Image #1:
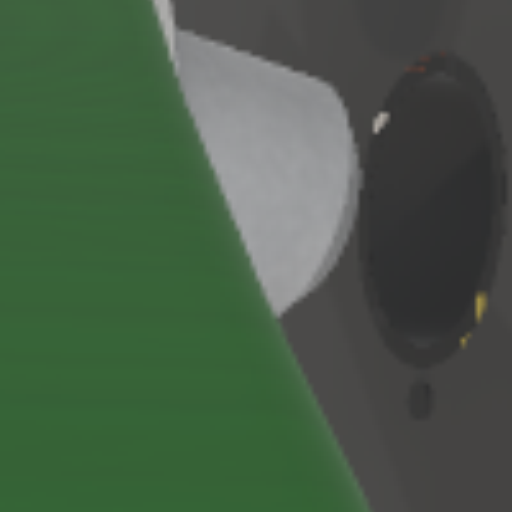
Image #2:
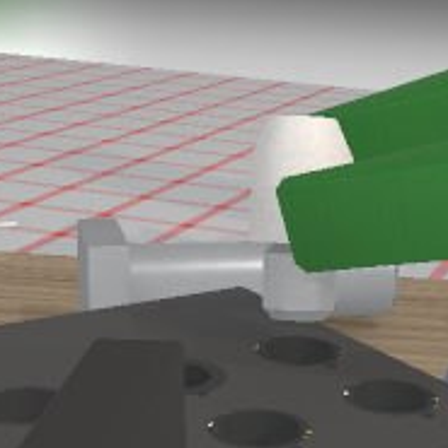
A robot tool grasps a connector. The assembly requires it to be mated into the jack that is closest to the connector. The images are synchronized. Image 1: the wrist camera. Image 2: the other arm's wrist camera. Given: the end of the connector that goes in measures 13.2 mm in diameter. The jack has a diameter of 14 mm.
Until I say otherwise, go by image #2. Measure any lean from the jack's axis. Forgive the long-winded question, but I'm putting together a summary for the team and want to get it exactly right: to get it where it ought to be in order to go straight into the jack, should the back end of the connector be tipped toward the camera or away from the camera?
Toward

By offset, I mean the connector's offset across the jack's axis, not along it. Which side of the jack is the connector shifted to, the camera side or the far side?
The camera side, 1.0 mm.
